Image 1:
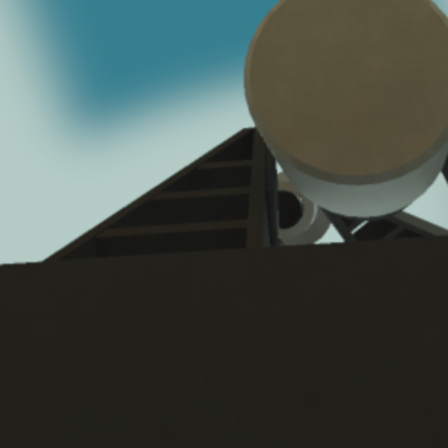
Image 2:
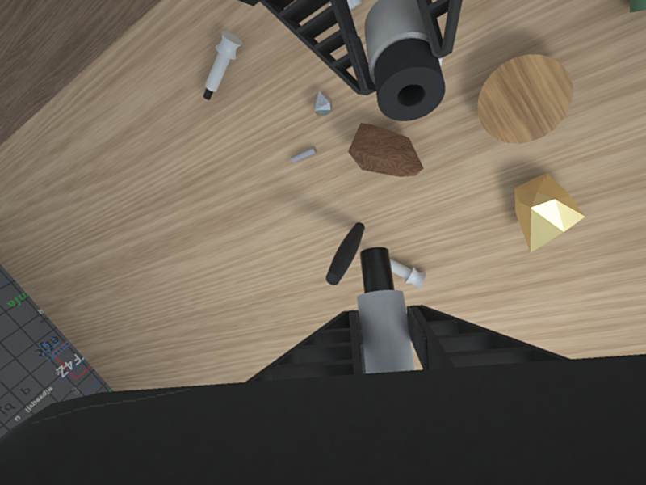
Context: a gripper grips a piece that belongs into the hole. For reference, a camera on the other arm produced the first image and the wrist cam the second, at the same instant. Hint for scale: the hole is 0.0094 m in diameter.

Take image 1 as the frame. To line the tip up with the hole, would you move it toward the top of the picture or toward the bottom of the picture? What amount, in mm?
1.4 mm up
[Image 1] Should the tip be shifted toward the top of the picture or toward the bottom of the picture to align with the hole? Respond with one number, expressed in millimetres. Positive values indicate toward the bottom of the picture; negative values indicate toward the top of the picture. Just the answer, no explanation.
-1.4
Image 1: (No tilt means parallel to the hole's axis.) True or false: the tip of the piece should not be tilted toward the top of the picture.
False
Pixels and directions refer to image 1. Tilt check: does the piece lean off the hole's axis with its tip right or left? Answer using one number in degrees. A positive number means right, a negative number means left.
3
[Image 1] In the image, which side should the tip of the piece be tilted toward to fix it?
Left
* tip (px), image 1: [283, 209]
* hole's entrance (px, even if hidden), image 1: [361, 149]
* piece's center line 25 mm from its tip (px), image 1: [289, 208]
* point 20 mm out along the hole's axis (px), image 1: [364, 172]
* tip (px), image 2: [374, 251]
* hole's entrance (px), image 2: [410, 96]
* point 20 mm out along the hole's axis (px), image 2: [419, 139]
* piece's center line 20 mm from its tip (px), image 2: [382, 316]
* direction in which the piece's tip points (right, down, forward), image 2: [-0.08, -0.94, 0.33]
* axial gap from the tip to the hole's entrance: 54.5 mm
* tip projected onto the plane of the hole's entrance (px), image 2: [361, 122]
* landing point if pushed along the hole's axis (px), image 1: [244, 161]
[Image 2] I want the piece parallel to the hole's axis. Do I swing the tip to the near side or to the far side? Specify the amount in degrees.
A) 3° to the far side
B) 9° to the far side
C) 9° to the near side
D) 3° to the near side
B
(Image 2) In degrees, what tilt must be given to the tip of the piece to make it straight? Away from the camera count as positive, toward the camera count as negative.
+9°
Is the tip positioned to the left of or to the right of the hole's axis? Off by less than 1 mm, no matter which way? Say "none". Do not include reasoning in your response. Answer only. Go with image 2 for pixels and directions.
left
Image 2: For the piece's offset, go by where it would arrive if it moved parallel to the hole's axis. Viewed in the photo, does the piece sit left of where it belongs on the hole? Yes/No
Yes
